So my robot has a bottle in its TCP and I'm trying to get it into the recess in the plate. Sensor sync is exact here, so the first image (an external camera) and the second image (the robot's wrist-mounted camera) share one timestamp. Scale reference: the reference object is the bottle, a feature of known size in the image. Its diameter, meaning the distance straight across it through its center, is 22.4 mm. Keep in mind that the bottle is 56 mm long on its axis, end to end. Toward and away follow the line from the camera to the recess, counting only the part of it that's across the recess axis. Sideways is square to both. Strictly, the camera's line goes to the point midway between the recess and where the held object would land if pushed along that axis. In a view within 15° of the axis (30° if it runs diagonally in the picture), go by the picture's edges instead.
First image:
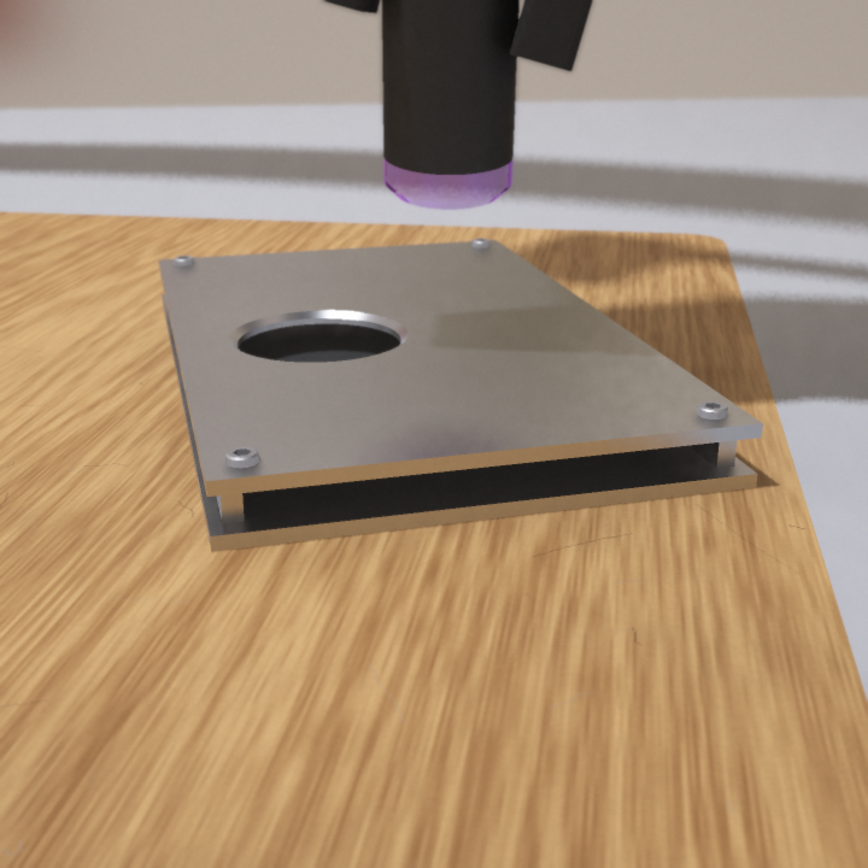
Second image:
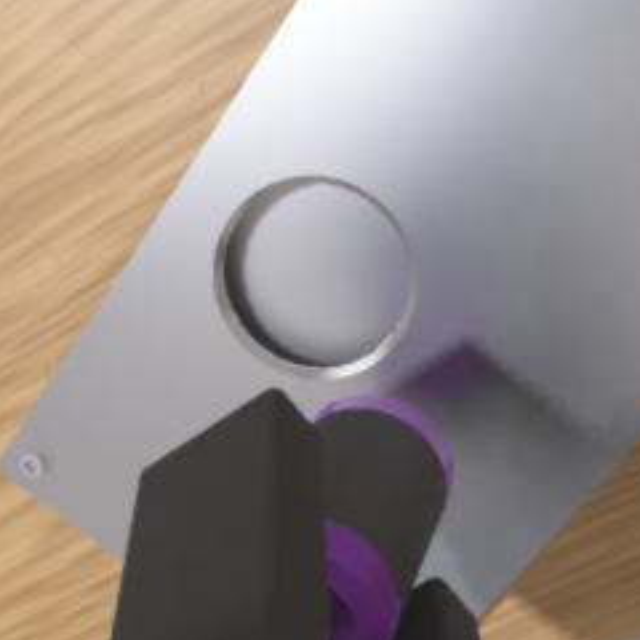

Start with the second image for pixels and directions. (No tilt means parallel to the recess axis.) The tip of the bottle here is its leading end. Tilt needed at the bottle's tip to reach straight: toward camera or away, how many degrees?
Away, 8°

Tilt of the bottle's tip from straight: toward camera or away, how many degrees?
Toward, 8°

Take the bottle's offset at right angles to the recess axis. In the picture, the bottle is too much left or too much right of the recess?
Too much right

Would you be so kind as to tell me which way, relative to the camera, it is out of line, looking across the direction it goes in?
Away from the camera

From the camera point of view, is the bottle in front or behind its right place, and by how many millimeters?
Behind, 11.0 mm

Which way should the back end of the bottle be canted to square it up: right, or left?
It should be canted right.

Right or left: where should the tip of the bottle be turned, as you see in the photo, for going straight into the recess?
left

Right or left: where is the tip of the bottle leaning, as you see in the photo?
right
